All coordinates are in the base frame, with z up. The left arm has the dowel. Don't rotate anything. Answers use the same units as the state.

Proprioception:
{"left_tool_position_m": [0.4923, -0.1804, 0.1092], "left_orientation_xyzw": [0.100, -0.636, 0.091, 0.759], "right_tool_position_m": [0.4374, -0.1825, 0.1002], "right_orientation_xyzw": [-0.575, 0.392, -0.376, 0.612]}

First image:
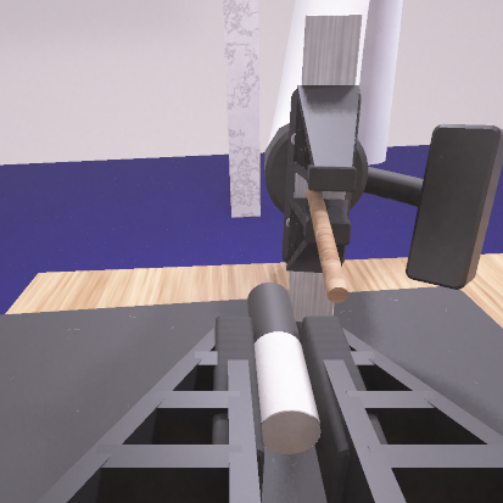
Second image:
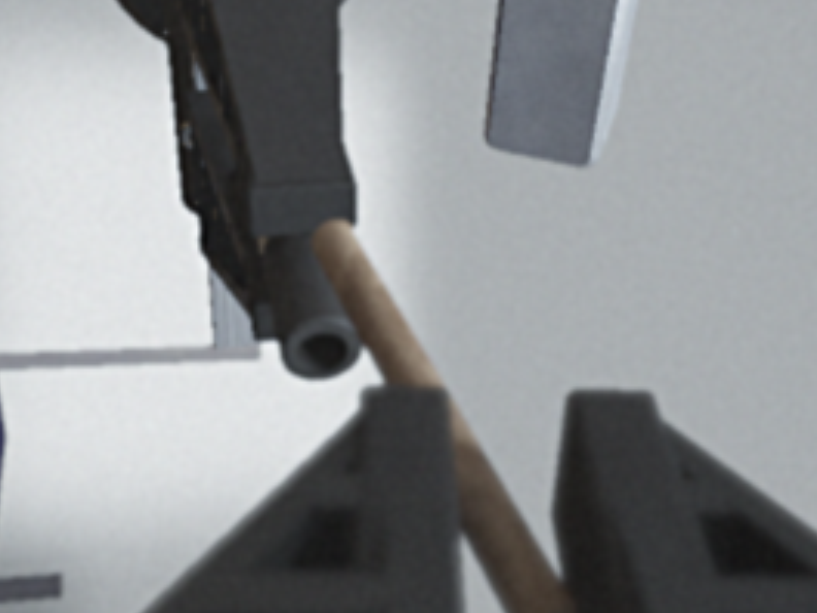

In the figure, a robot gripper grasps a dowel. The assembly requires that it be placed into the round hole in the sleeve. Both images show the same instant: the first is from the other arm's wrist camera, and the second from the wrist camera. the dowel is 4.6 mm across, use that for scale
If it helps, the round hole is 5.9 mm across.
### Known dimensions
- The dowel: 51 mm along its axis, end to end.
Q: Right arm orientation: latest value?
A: [-0.575, 0.392, -0.376, 0.612]
